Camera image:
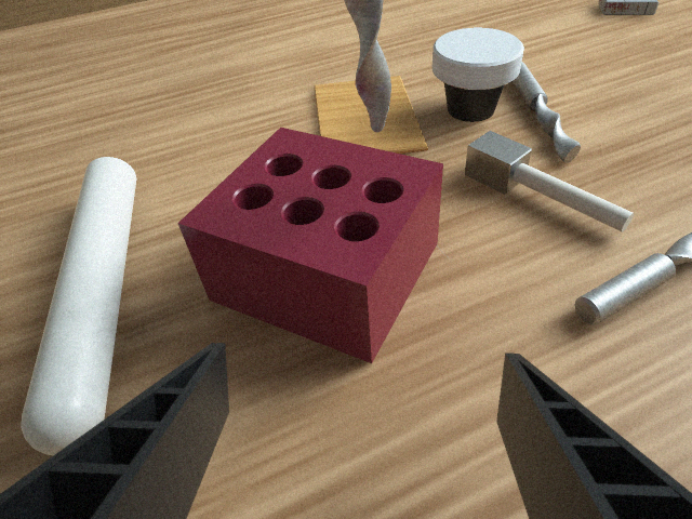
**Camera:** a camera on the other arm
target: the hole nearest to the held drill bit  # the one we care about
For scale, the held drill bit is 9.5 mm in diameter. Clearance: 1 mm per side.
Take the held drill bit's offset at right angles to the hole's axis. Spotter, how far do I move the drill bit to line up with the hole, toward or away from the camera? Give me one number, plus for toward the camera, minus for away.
+4.8 mm

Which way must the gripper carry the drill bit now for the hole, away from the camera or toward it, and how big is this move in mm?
Toward the camera, 4.8 mm.

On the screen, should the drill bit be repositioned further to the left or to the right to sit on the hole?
It should be repositioned further to the right.

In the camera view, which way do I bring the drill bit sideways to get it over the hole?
To the right

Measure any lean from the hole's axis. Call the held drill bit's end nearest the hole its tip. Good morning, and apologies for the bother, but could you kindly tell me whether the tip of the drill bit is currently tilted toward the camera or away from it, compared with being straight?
Away

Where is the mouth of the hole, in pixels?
(382, 189)

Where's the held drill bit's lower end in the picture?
(377, 122)

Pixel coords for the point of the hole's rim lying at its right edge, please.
(401, 189)

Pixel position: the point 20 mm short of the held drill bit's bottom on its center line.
(370, 56)

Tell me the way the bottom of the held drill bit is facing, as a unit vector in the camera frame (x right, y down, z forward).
[0.13, 0.64, 0.76]

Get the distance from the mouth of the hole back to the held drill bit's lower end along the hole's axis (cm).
2.03

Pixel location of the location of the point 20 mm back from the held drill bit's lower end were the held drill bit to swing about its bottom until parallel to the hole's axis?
(375, 52)

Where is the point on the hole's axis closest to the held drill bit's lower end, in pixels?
(381, 131)

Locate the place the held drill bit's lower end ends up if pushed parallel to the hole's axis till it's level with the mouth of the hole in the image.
(379, 180)

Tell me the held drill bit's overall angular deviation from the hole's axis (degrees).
6
